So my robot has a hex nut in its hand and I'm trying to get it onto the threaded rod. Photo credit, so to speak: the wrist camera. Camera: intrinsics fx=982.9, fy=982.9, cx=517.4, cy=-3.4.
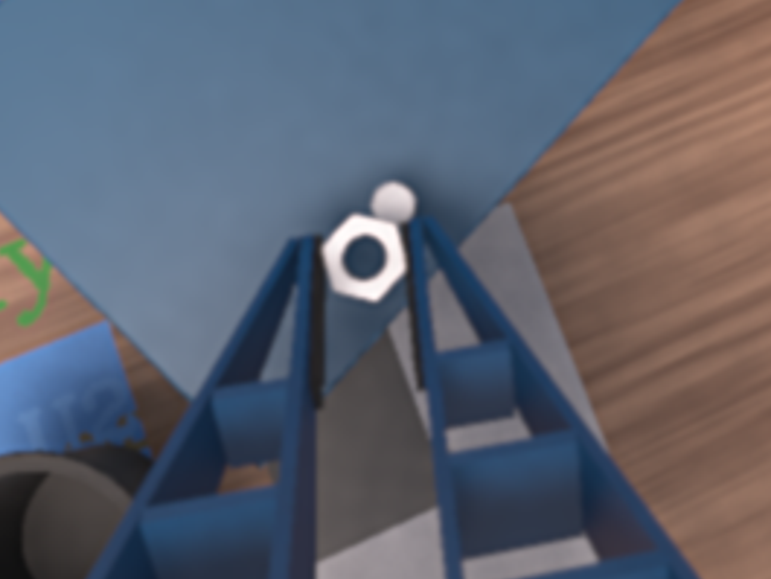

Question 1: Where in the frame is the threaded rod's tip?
[392, 205]
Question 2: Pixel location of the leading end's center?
[367, 254]
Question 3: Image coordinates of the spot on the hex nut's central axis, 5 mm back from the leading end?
[364, 257]
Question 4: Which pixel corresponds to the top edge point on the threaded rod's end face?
[393, 183]
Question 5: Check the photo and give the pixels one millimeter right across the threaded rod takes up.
7.3
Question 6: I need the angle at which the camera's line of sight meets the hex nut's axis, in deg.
5.6°
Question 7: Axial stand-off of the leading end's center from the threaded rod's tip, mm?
Unclear when looking along the axis: roughly 0 to 11 mm. A side view would help.
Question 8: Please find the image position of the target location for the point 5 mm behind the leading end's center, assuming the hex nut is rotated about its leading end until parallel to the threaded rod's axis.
[365, 257]
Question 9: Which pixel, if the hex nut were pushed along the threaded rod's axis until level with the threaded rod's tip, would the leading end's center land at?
[368, 254]
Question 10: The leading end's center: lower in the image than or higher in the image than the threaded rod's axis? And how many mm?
Lower, 6.5 mm
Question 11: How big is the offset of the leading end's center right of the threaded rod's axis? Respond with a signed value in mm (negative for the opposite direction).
-3.2
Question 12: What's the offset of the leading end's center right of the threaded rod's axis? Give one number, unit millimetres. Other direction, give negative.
-3.2
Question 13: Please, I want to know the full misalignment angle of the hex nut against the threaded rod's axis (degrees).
1.4°
